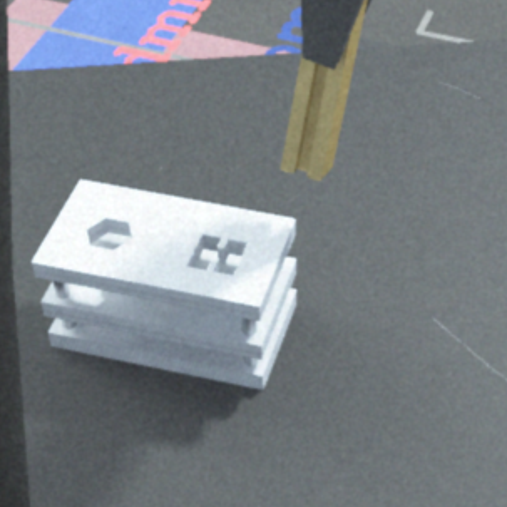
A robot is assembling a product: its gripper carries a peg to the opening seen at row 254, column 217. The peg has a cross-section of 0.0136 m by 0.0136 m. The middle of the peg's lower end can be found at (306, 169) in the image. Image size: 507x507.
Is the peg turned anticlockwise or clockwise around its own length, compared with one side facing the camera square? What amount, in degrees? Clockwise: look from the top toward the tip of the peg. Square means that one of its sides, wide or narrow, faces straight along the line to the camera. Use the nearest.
clockwise, 13 deg

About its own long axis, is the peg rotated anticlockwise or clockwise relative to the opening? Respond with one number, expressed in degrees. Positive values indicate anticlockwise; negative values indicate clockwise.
-4

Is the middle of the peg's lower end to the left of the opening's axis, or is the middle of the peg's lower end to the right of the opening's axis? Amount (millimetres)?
right, 29.5 mm

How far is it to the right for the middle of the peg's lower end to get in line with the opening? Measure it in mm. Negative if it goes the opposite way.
-29.5

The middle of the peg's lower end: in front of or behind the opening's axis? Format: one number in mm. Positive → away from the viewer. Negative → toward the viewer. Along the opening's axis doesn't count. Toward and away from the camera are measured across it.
16.8

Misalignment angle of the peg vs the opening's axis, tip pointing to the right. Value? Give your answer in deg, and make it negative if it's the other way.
-12

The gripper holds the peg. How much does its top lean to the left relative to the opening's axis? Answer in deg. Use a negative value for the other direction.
-12

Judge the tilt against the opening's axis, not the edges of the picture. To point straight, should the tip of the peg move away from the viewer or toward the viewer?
away

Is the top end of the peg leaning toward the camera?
No
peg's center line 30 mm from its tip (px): (324, 80)
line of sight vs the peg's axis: 68 deg
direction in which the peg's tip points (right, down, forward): [-0.19, 0.85, 0.50]
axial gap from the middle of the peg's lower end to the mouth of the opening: 19.7 mm
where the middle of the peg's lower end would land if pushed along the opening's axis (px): (306, 215)
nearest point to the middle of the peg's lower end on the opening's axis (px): (214, 208)
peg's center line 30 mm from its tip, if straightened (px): (306, 93)
